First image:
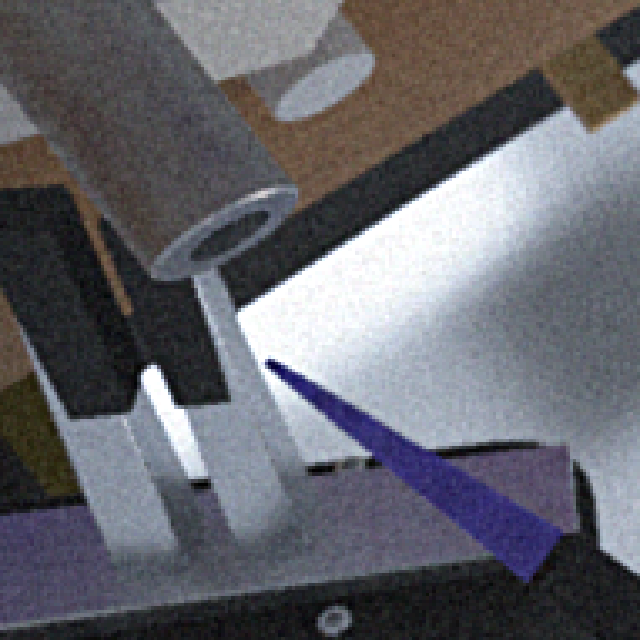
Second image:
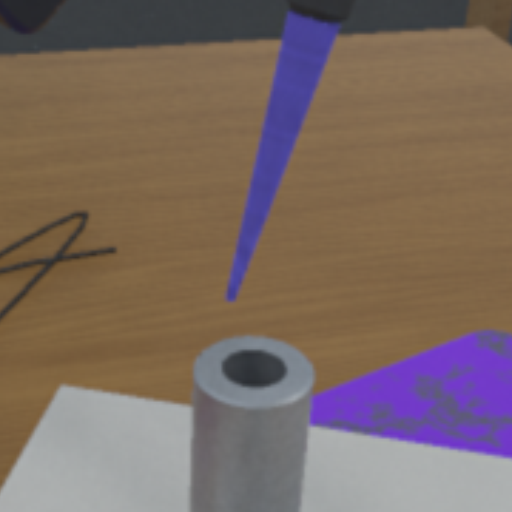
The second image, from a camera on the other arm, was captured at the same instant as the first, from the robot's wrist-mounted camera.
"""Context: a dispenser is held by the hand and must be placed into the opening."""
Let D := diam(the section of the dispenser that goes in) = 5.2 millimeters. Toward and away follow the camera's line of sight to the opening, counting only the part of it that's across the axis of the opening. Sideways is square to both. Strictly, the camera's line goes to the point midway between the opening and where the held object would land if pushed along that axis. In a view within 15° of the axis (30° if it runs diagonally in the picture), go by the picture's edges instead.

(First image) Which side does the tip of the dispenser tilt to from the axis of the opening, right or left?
left
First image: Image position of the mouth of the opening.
(230, 236)
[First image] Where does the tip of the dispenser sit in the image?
(266, 360)
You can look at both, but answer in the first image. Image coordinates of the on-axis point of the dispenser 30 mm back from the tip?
(544, 555)
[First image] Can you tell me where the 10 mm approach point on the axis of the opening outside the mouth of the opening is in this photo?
(299, 325)
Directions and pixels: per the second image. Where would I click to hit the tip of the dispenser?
(230, 299)
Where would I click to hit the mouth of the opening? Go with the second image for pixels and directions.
(254, 368)
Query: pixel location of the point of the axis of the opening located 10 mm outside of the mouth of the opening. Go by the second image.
(259, 293)
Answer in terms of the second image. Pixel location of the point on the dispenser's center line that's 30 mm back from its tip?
(314, 19)
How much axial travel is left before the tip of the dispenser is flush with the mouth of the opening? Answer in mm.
10.7 mm
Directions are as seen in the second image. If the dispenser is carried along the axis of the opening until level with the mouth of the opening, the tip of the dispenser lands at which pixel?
(225, 381)
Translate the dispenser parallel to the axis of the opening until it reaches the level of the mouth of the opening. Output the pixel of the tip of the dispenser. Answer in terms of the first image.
(192, 264)
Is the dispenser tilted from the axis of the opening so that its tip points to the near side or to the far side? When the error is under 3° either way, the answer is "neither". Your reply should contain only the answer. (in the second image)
near side
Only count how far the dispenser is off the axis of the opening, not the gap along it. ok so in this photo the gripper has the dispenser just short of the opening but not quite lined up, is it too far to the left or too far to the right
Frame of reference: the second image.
too far to the left
